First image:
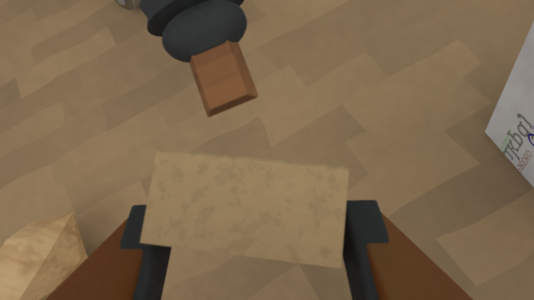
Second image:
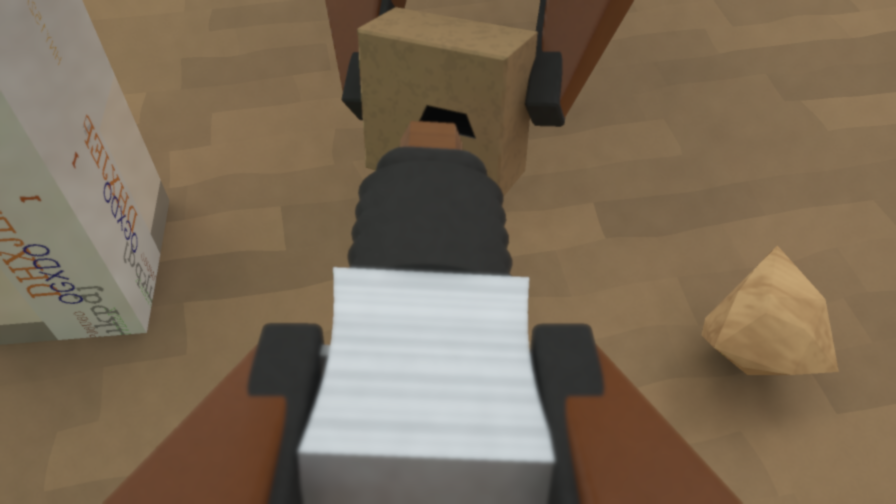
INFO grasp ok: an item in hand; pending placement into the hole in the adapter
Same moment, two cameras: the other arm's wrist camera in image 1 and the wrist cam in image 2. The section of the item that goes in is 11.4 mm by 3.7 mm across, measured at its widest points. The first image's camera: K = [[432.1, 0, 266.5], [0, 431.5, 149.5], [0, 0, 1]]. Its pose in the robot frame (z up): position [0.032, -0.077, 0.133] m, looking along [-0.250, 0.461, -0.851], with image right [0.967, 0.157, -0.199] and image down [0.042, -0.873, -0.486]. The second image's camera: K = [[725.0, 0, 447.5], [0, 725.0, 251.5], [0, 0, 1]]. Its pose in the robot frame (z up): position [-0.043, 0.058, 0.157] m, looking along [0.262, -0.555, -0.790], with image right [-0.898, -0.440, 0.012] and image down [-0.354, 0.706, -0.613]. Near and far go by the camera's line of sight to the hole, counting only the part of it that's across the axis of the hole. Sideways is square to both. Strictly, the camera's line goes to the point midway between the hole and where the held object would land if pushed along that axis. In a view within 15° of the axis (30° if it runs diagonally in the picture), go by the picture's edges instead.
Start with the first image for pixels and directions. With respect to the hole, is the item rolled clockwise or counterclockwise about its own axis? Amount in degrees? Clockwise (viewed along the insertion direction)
Clockwise, 4°
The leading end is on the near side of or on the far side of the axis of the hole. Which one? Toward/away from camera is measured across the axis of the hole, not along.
Near side
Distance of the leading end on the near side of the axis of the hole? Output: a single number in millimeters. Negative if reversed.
+3
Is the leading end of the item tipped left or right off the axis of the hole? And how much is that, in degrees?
Right, 26°
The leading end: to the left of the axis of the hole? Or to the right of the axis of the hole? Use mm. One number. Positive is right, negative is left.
-4
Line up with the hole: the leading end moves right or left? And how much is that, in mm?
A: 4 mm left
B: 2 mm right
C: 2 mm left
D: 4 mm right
D
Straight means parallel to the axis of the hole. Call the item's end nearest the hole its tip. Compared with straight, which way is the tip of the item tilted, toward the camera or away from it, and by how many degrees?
Toward the camera, 7°
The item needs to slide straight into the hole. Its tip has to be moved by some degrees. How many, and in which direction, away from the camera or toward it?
7 degrees, away from the camera.
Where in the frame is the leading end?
[231, 104]
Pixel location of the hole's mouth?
[242, 172]
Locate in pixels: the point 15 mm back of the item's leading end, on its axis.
[208, 42]
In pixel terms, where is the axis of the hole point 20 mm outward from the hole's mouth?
[254, 79]
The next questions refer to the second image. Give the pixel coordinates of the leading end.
[432, 131]
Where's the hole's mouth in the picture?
[446, 120]
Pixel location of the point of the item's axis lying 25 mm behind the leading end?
[431, 203]
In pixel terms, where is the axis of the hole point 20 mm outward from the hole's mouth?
[397, 163]
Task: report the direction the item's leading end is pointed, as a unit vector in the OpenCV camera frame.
[-0.01, -0.59, 0.81]
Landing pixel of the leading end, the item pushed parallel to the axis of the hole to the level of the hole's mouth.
[461, 105]
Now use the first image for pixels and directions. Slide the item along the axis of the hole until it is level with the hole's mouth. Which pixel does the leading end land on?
[221, 166]
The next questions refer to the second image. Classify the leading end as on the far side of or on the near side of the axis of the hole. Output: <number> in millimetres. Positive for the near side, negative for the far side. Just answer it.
+5
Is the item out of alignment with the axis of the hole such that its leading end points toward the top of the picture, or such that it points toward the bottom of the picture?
Up
